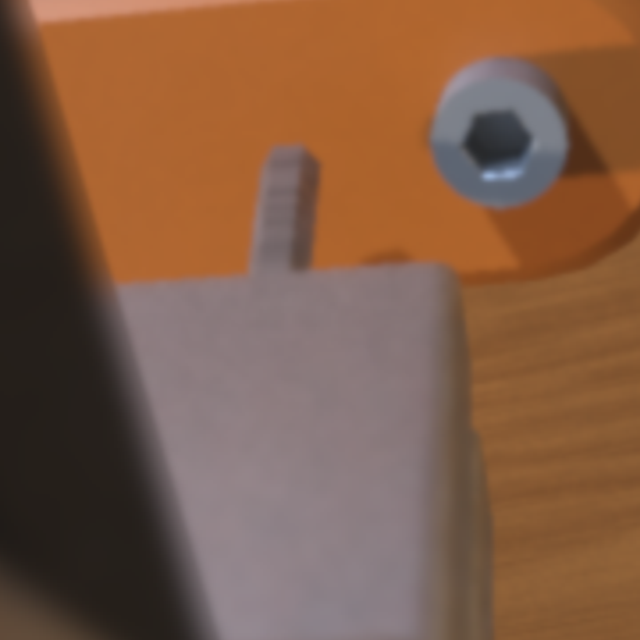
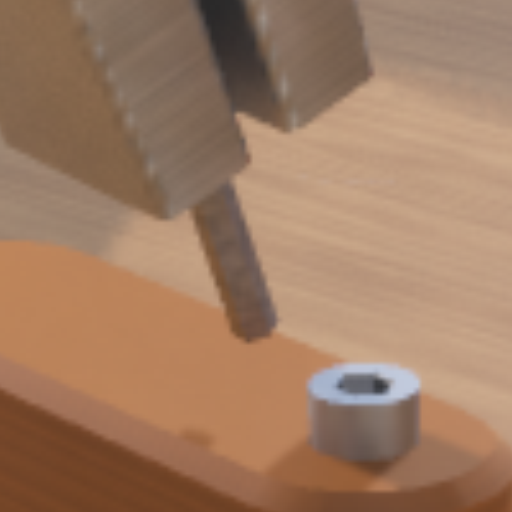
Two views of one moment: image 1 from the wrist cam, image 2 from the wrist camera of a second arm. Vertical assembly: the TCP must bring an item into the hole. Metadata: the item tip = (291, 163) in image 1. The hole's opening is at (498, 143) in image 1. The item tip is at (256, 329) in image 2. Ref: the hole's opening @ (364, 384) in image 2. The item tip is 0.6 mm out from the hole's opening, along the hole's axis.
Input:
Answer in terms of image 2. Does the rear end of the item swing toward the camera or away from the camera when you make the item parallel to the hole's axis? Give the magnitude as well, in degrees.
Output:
Away, 14.8°
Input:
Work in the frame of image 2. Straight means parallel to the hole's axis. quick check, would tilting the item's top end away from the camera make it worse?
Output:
no
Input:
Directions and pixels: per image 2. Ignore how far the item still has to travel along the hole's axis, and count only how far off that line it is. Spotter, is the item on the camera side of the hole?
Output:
No
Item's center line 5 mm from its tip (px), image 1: (284, 224)
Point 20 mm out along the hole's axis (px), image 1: (468, 286)
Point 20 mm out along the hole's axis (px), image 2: (363, 93)
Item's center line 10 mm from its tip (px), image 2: (216, 212)
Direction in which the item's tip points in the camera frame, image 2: [0.34, 0.73, 0.59]
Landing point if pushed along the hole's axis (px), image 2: (256, 338)
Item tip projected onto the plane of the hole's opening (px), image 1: (293, 159)
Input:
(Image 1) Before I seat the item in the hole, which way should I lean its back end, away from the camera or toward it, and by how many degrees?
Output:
Toward the camera, by 17.9 degrees.
